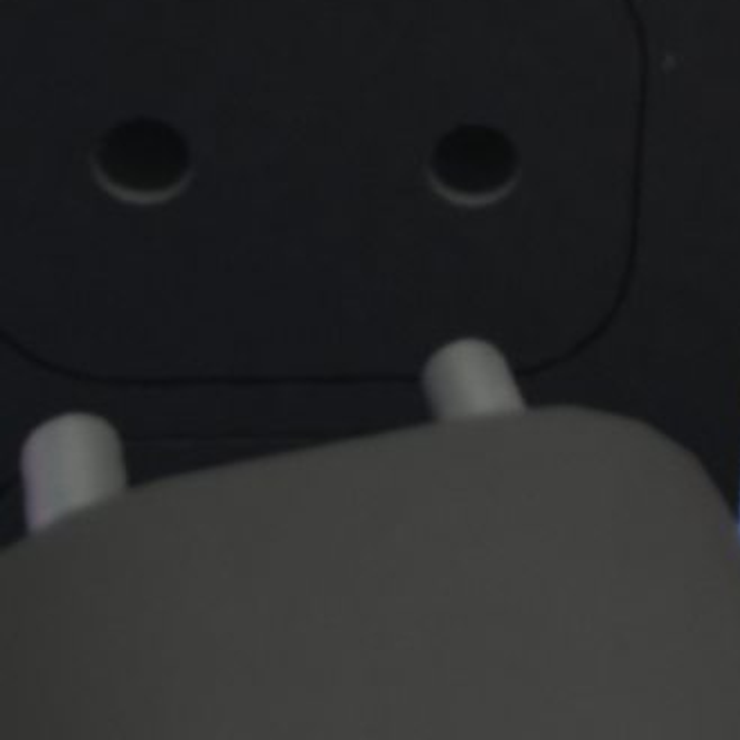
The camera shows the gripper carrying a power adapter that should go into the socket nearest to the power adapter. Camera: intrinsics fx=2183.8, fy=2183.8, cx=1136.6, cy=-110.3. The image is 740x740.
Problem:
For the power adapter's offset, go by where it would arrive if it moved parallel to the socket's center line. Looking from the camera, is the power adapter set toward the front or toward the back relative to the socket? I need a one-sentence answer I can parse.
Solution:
It is set toward the back.

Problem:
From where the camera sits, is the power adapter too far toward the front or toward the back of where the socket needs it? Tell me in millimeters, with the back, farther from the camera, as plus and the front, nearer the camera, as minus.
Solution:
+2 mm

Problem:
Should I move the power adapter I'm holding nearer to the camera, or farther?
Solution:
I should move it nearer.

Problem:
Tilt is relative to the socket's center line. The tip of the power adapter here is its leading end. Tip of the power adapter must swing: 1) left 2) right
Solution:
2

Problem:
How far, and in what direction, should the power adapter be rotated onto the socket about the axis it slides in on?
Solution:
3 degrees clockwise

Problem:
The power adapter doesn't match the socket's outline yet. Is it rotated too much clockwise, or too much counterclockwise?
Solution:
It's rotated too much counterclockwise.

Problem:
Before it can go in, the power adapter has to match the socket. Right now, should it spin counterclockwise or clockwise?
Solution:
clockwise

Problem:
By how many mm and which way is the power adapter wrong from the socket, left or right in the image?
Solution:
1 mm right
